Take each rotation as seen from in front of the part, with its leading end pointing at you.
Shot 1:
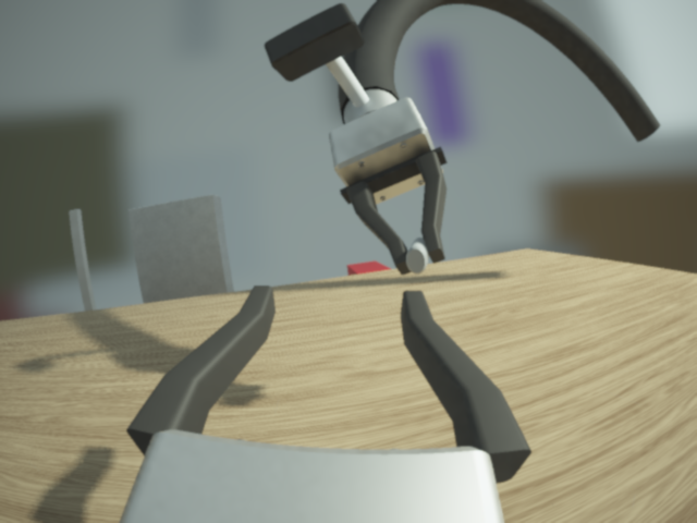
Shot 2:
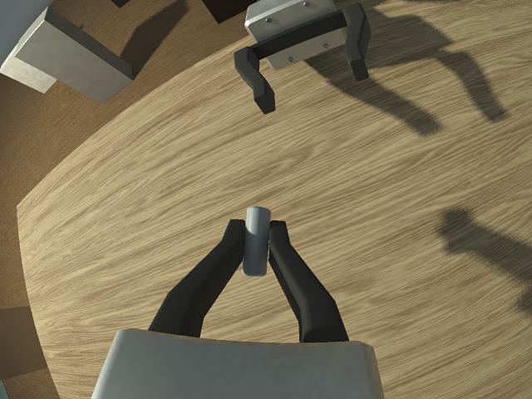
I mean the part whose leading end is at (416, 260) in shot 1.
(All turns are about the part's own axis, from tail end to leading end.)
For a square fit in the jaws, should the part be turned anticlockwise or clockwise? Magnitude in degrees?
Anticlockwise, 16°

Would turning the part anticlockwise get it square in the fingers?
Yes
